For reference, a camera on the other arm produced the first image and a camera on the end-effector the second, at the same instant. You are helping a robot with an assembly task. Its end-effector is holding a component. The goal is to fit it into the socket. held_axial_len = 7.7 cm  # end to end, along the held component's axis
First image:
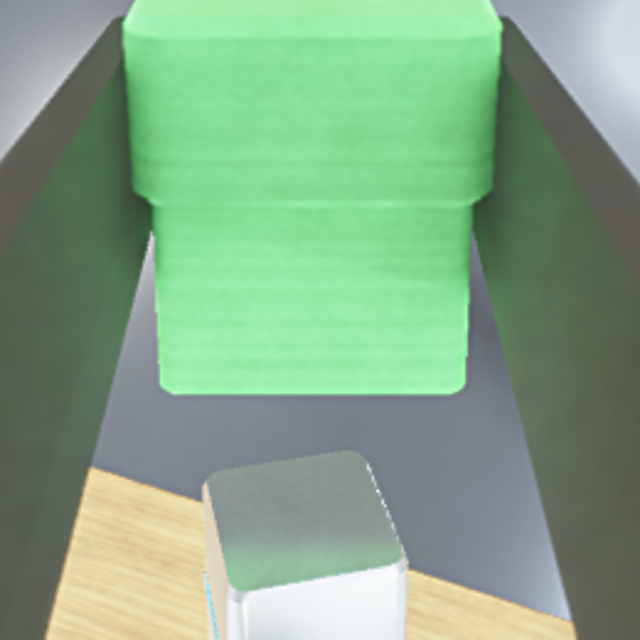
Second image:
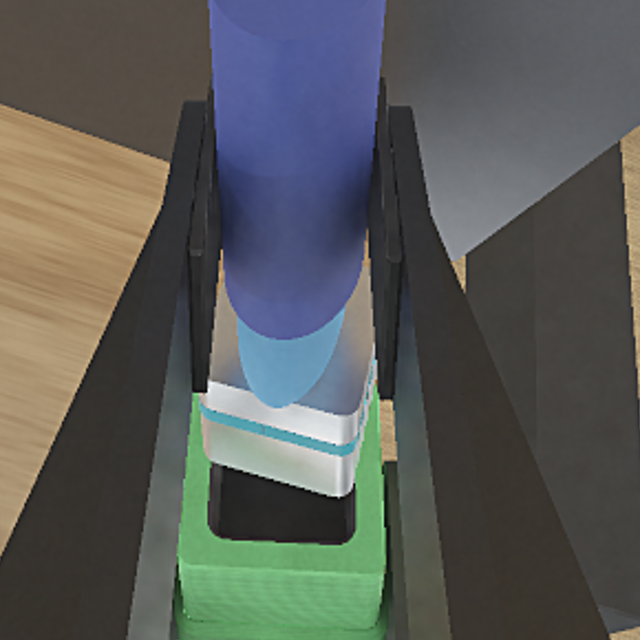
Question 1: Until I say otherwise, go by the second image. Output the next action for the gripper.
Roll the component 13° counterclockwise, as seen from its back end. Move the component 1.2 mm left and 2.9 mm to the far side. Then push it straight in.

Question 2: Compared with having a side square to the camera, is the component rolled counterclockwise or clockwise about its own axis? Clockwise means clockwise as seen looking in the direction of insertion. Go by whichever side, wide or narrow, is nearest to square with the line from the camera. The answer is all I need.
Clockwise

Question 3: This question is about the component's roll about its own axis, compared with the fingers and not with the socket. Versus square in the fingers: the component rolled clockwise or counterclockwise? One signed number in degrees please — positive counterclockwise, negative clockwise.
-13
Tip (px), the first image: [300, 515]
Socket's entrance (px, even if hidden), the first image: [312, 312]
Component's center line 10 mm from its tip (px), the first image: [301, 594]
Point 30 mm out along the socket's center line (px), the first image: [312, 559]
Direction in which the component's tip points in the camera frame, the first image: [0.00, -0.95, -0.31]
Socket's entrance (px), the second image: [282, 466]
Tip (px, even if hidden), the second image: [292, 410]
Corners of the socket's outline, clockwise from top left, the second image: [219, 398], [349, 403], [352, 541], [210, 534]
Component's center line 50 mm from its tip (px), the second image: [296, 156]
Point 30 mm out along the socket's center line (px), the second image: [283, 353]
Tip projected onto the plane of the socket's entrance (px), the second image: [291, 488]
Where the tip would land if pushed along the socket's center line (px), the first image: [300, 328]
